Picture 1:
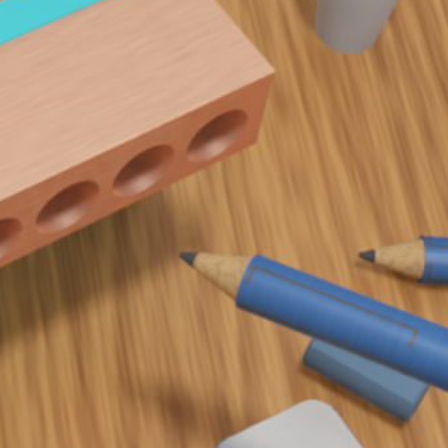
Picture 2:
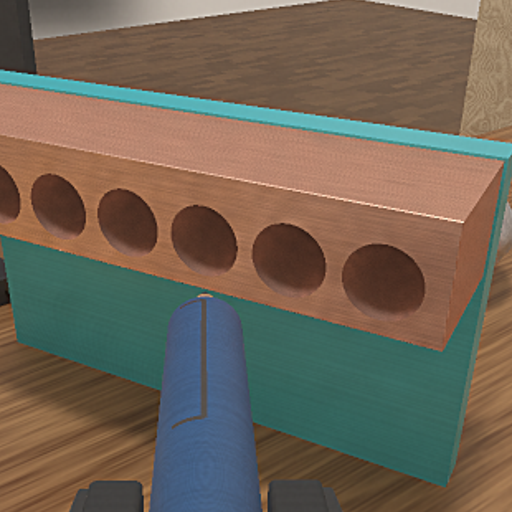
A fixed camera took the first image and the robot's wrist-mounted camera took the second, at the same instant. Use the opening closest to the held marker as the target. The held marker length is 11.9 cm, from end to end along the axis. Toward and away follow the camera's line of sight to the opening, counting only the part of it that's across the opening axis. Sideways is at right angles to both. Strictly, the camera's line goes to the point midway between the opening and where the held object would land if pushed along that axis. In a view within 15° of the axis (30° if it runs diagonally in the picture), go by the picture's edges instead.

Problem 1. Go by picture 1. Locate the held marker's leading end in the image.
(180, 254)

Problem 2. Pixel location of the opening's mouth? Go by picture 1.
(143, 170)

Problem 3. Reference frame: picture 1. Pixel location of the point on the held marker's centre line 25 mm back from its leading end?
(254, 283)

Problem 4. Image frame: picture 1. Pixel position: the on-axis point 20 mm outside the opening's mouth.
(178, 216)

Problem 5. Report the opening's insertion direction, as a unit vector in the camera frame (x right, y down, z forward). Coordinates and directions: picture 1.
[-0.51, -0.69, 0.52]

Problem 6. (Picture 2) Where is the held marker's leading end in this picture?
(204, 294)

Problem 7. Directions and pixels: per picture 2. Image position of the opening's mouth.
(288, 261)

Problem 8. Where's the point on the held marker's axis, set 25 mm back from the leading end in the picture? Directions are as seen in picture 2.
(205, 335)

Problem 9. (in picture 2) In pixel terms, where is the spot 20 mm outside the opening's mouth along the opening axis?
(257, 290)

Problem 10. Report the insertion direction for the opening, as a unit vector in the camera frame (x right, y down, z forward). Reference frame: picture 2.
[0.49, -0.44, 0.76]

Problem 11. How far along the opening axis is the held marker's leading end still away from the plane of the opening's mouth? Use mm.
33.4 mm

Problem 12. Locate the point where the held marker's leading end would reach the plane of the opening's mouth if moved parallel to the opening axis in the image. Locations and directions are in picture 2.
(260, 246)

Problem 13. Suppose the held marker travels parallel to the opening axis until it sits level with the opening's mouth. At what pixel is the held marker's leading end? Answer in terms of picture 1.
(120, 177)

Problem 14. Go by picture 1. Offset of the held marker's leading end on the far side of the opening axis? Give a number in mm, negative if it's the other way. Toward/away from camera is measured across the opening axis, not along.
-6.5

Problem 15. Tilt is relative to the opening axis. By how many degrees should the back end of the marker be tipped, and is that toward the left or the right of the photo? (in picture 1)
30°, toward the left.

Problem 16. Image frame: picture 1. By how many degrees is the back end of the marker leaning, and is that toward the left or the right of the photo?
30°, toward the right.

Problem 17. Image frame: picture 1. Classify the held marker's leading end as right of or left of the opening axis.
Left

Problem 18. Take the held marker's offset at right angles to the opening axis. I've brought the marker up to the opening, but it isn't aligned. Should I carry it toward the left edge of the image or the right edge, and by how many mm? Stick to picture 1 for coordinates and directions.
The right edge, 7.0 mm
